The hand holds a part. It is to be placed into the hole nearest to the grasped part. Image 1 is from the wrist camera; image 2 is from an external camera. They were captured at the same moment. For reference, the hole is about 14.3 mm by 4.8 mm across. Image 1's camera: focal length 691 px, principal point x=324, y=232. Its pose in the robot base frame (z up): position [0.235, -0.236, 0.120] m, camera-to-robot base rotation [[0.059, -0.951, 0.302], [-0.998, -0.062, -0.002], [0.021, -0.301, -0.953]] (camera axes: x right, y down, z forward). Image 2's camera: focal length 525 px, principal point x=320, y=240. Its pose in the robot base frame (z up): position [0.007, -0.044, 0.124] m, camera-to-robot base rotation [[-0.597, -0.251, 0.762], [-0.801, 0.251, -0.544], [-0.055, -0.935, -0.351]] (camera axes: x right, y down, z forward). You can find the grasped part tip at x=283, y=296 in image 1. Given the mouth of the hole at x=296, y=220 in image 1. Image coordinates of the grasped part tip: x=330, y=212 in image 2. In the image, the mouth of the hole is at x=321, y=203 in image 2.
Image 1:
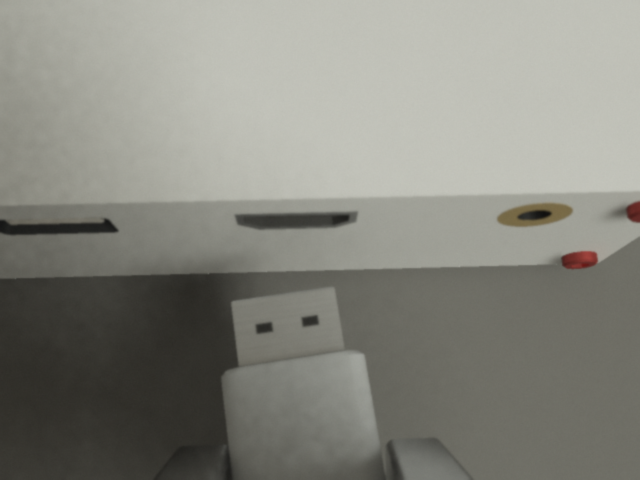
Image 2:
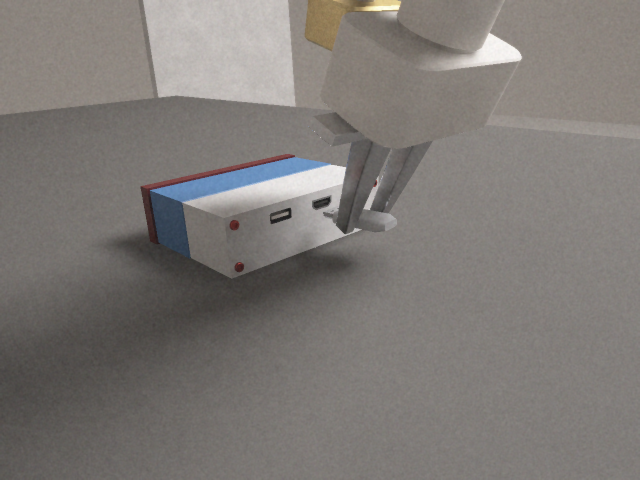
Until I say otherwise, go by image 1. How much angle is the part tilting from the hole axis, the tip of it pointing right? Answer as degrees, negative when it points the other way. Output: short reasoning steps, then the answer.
Tip at x=283, y=296
20 mm back along its center line: x=304, y=446
If it were straight, that would be at x=285, y=448
The difference has a component of 19.2 px right
At about 7.75 px/mm, that's 19.2 / 7.75 = 2.5 mm
Its back end leans asin(2.5 / 20) = 7° that way, so its tip points left
Answer: -7
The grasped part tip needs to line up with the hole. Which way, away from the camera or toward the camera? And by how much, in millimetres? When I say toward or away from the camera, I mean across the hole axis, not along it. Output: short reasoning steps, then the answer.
Image 1: tip at x=283, y=296, hole at x=296, y=220
Image 2: tip at x=330, y=212, hole at x=321, y=203
Let g be the gap along the axis, d the offset away from image 1's camera, and s the offset to the right in image 1
s ≈ -2.0 mm
In image 1 it looks 10.4 mm out along the axis: 0.95 g + 0.32 d = 10.4
In image 2 it looks 4.1 mm across the axis (down is positive): 0.92 d - 0.39 s = 4.1
Solving: g = 9.7 mm, d = 3.6 mm
Answer: toward, 3.6 mm
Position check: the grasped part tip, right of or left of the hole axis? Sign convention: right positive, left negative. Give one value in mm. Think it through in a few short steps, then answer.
Tip at x=283, y=296, hole at x=296, y=220
Gap along the axis ≈ 9.8 mm
Pushed straight in, it lands at x=282, y=229
Its miss has a component of 14.5 px left
Scale that way ≈ 7.17 px/mm
Offset = 14.5 / 7.17 = 2.0 mm
Answer: -2.0
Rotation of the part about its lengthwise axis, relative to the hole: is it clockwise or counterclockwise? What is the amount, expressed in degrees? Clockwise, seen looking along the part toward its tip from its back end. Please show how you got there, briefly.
Across its tip, its midline runs from x=232, y=304 to x=333, y=289
Matched to the hole, that would run from x=232, y=304 to x=333, y=289
So it's rolled about 0°
Answer: 0°
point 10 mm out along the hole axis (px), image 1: x=298, y=292
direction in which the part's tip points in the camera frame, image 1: [-0.16, -0.94, 0.29]
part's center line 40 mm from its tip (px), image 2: x=383, y=223
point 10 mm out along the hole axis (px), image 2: x=332, y=205
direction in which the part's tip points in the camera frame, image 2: [-0.75, -0.19, 0.63]
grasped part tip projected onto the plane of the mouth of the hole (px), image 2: x=319, y=209
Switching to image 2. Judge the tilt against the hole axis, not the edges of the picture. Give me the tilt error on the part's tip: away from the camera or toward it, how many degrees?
Toward the camera, 6°
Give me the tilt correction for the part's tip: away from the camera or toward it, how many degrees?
Away from the camera, 6°
